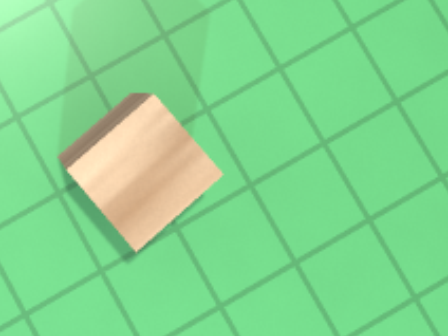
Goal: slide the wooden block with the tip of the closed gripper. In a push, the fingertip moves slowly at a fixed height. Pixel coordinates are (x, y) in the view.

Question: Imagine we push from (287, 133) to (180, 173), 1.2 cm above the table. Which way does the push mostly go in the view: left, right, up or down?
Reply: left

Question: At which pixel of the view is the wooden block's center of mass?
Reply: (133, 164)

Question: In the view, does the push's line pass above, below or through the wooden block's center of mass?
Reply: Below it

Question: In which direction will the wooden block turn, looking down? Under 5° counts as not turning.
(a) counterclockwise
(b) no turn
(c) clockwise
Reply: c
